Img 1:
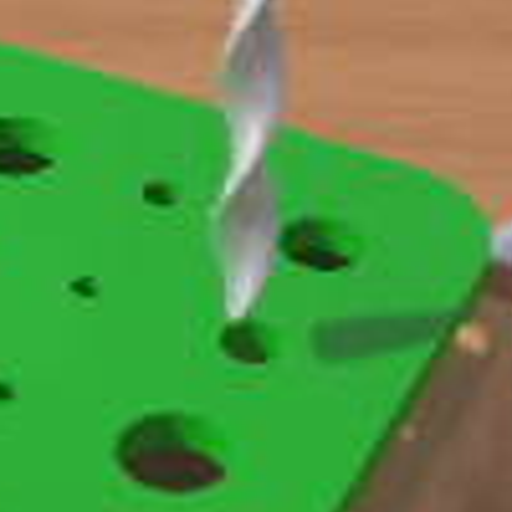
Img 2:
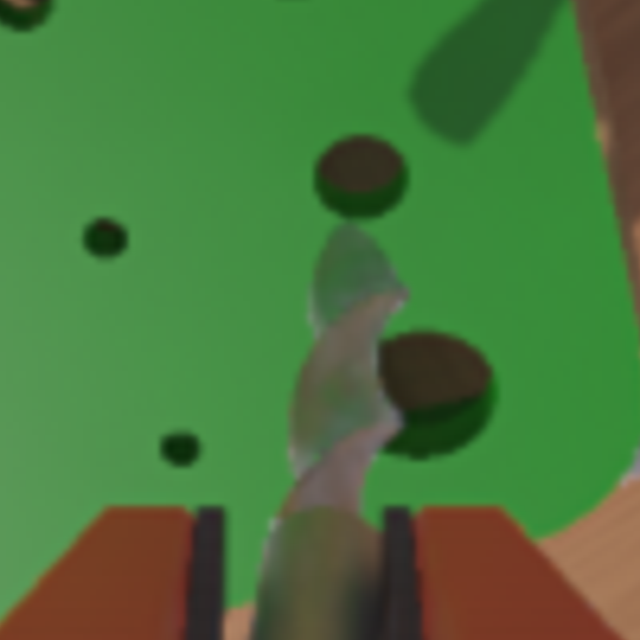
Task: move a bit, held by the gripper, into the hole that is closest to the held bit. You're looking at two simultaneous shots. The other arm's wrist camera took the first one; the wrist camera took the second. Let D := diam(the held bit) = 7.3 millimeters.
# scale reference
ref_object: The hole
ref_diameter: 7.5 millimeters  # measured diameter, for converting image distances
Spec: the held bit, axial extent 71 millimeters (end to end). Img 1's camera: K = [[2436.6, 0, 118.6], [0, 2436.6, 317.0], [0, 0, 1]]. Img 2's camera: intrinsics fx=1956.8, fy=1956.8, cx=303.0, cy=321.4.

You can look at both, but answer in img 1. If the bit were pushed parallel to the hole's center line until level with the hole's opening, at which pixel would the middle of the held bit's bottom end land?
[236, 355]
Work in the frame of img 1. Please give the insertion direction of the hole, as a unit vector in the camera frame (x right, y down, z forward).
[-0.04, 0.77, 0.63]
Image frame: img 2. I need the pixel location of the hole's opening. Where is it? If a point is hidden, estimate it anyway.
[361, 178]
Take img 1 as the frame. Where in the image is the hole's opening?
[252, 342]
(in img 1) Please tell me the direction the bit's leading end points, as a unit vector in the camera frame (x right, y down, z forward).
[-0.01, 0.83, 0.55]
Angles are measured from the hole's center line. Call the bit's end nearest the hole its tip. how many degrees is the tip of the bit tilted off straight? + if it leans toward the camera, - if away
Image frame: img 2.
-4°
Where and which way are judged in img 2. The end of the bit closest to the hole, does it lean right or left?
It leans right.
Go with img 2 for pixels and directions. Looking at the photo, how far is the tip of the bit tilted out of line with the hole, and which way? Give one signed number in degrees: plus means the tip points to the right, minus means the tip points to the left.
5°
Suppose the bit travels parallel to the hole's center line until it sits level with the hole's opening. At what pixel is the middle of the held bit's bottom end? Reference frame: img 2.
[362, 213]
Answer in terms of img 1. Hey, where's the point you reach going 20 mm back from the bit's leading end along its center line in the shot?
[247, 144]
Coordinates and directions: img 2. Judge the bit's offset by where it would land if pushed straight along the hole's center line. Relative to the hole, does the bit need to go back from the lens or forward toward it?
Forward toward the lens, 3 mm.
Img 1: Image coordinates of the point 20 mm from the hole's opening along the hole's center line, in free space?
[265, 199]
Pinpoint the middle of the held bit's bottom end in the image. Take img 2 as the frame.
[364, 259]
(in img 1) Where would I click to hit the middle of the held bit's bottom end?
[241, 302]
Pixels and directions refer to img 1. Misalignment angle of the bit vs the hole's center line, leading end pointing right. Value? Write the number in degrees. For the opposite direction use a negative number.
2
